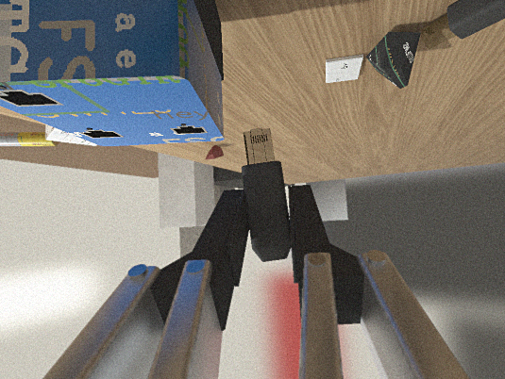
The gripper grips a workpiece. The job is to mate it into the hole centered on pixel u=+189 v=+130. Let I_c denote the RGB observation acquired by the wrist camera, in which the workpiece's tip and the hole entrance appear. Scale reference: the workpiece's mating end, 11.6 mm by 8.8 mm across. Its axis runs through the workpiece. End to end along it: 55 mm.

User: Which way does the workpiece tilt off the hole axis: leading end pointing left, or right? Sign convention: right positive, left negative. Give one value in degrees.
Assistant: -5
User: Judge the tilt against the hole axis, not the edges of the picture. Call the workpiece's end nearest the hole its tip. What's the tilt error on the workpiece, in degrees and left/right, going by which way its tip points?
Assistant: 5° left
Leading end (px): (257, 132)
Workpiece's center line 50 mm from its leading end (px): (273, 246)
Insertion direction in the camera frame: [-0.06, -0.99, 0.09]
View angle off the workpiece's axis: 73 deg
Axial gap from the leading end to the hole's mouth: 1.7 mm
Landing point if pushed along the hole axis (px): (257, 128)
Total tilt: 5 deg
